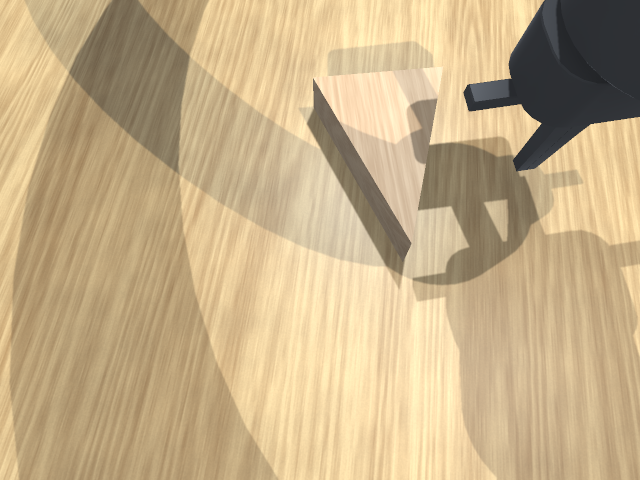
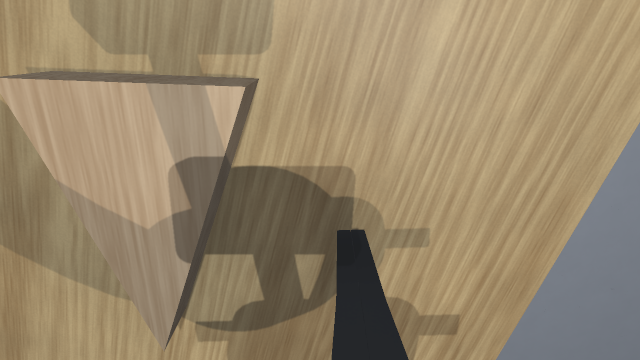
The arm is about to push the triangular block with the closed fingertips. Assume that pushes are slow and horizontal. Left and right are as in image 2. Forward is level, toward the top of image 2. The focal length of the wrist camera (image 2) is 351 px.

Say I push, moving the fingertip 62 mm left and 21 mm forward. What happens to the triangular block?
It slides along with almost no turn.
